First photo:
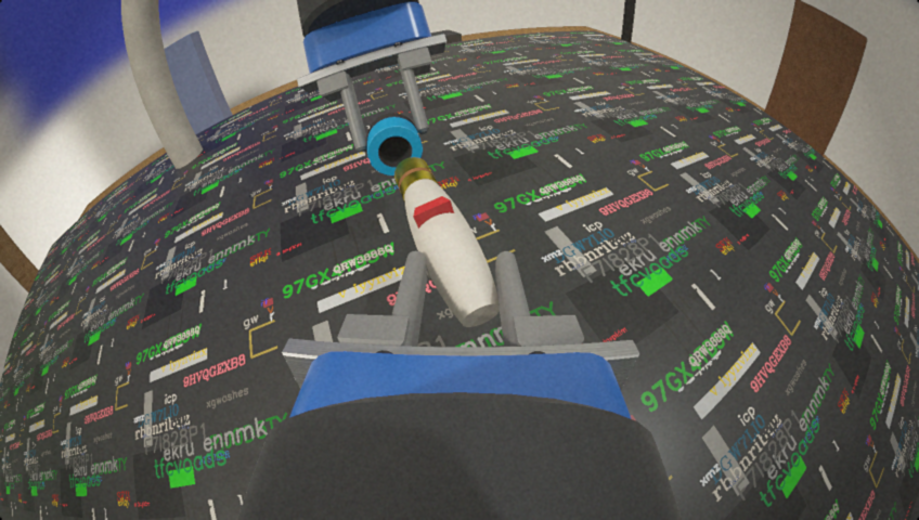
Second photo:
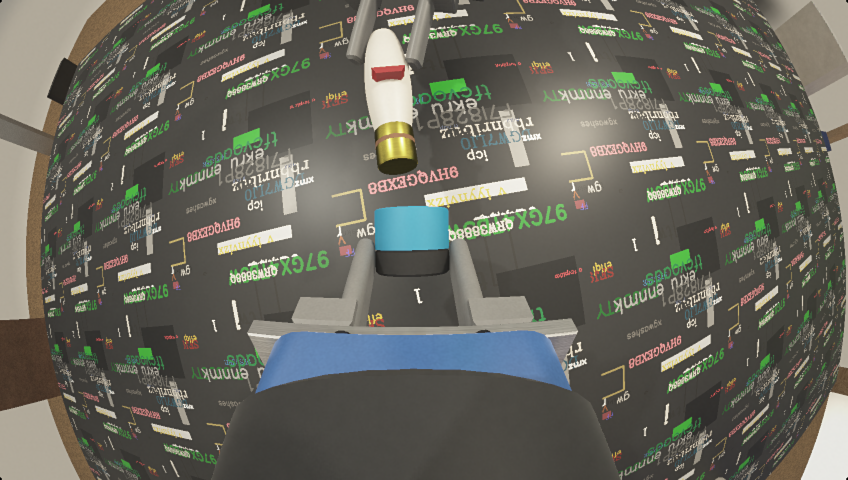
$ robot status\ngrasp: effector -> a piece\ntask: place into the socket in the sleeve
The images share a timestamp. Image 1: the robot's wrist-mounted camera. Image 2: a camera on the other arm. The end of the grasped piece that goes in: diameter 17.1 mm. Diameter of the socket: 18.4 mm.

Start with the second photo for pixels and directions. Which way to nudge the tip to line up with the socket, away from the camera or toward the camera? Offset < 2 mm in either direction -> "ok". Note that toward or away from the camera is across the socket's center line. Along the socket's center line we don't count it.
toward

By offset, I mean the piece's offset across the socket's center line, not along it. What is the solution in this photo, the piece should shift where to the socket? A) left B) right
B

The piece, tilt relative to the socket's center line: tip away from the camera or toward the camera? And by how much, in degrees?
toward, 12°

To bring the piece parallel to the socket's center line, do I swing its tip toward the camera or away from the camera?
away

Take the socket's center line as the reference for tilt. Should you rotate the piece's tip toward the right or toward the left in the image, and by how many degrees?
Toward the left, 6°
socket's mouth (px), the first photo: [395, 151]
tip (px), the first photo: [410, 171]
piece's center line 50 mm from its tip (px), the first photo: [447, 245]
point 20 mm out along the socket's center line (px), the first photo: [398, 168]
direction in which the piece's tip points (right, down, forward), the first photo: [-0.38, -0.75, 0.54]
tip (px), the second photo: [398, 166]
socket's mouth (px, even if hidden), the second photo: [411, 209]
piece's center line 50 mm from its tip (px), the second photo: [387, 78]
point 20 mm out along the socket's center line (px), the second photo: [410, 161]
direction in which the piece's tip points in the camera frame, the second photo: [0.14, 0.97, -0.19]
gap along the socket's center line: 18.7 mm
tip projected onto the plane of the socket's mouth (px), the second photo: [398, 211]
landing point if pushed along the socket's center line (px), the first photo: [406, 155]

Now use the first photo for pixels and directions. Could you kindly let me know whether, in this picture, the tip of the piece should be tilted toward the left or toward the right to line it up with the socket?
The tip should be tilted toward the right.
